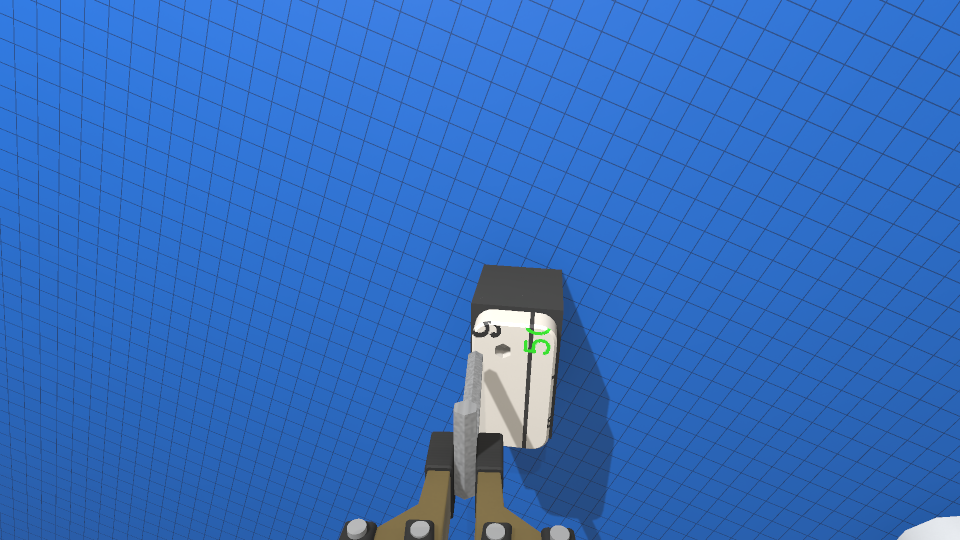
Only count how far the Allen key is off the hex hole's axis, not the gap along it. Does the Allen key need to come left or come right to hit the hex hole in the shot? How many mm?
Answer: Right, 11 mm

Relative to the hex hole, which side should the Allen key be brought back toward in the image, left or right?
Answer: Right

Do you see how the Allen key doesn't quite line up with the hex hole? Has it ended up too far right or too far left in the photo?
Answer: It's ended up too far left.

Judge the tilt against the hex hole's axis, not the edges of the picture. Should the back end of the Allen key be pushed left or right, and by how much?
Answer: Left, 5°

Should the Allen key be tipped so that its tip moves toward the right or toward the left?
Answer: Its tip should move toward the right.

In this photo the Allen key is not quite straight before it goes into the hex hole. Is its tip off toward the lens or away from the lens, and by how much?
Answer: Away from the lens, 5°

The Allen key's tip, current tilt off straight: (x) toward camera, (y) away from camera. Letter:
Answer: y
